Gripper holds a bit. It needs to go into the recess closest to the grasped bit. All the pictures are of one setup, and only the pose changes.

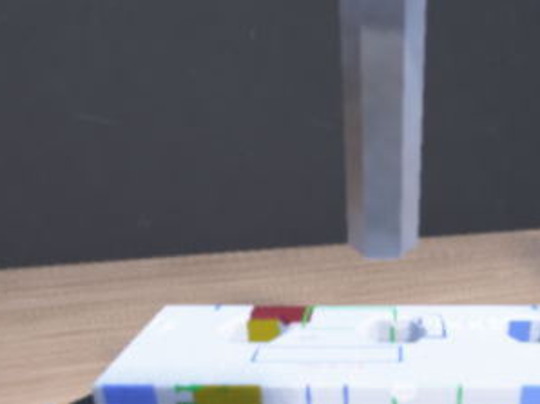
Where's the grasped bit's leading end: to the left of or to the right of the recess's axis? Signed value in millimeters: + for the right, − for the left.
-1.7
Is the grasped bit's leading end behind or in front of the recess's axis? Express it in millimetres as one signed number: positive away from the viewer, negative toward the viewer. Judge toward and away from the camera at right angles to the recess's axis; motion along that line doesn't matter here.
0.0
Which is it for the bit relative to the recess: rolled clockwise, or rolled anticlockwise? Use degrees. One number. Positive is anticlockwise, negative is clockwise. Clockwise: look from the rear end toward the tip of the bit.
0
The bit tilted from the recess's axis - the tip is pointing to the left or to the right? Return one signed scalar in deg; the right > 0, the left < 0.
0
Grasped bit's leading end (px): (382, 248)

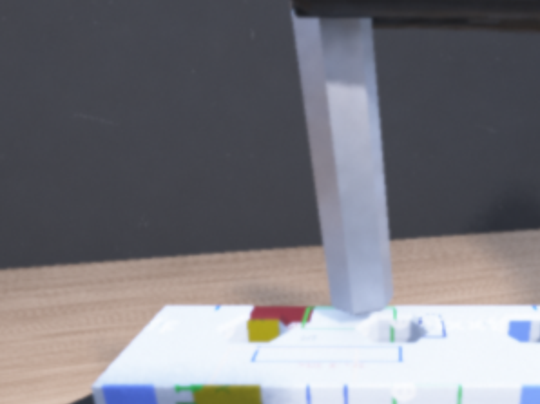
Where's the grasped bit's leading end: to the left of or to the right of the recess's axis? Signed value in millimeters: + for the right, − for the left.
-4.5
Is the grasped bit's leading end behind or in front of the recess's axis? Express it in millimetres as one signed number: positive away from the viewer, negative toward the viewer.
+2.7
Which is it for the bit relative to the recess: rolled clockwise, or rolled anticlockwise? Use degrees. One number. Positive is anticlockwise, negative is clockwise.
+15
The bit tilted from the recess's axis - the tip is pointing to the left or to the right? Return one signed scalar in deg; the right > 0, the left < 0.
+5
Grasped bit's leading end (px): (363, 304)

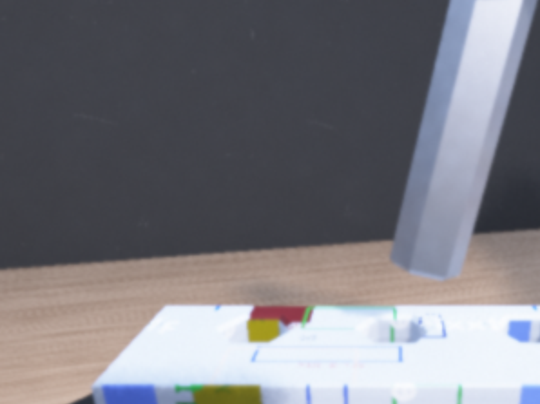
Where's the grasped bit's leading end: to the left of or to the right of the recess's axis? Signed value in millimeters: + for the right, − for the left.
+3.9
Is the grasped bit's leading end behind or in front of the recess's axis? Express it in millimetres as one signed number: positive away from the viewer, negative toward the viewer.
-5.1
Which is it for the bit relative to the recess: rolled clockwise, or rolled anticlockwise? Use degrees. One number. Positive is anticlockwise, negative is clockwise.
0
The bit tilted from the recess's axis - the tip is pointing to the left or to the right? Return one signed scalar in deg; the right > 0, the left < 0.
-13
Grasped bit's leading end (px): (424, 270)

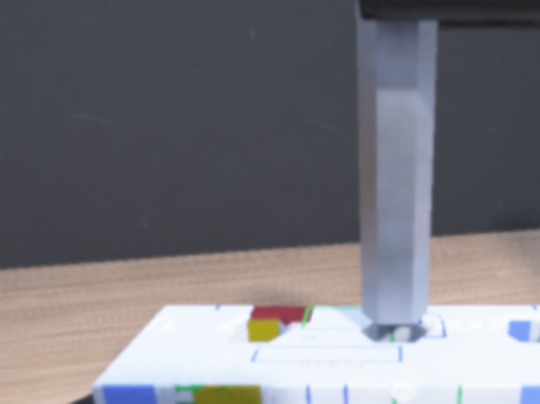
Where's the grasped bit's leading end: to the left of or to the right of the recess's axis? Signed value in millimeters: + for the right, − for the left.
0.0
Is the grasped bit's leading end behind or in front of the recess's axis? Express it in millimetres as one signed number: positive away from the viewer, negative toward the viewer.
0.0
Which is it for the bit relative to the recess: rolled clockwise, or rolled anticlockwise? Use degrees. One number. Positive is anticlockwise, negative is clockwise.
0
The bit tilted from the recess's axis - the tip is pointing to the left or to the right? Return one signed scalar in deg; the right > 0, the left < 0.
0
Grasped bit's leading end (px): (394, 316)

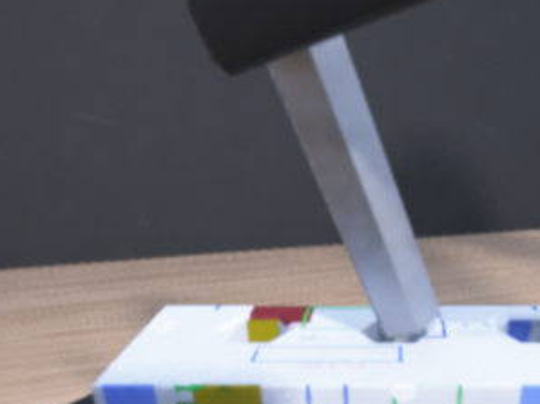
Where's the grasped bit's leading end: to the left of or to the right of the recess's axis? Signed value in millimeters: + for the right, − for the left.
+2.2
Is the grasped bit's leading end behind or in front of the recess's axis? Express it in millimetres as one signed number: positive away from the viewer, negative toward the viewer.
-2.2
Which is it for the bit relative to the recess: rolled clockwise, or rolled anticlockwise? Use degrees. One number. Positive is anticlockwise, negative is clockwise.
-15
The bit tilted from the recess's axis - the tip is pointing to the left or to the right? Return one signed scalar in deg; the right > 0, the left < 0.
+20
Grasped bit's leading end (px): (410, 321)

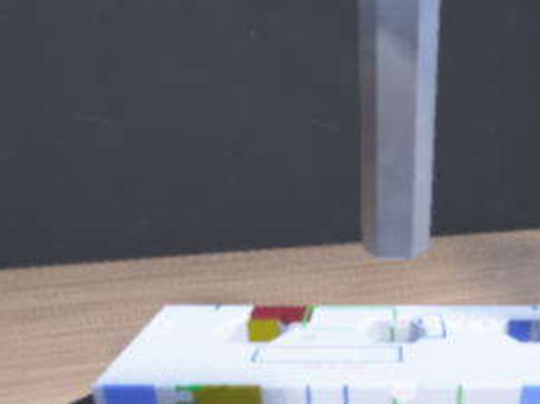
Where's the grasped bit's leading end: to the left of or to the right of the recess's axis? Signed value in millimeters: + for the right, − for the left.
+0.1
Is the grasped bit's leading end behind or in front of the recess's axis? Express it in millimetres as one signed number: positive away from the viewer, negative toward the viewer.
+2.4
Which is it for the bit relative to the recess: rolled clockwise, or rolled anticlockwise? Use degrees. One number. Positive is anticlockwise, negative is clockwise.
-2
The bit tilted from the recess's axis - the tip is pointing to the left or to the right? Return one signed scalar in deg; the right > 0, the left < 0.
0
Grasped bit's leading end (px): (395, 251)

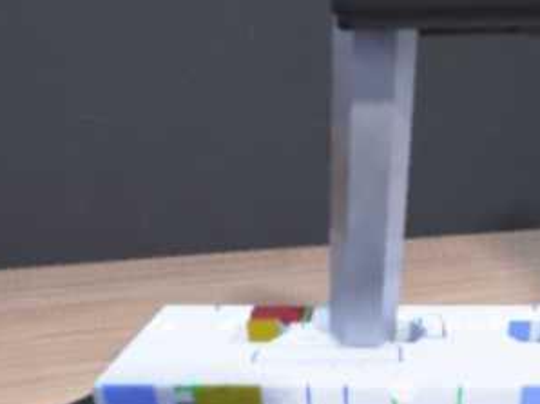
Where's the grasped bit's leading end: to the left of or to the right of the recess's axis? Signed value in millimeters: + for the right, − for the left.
-4.5
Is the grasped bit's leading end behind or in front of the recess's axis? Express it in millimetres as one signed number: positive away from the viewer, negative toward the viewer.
-3.7
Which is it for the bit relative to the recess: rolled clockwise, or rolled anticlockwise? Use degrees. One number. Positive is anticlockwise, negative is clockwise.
+2
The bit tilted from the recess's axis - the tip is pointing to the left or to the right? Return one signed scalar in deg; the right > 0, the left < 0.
-3
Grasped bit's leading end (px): (362, 336)
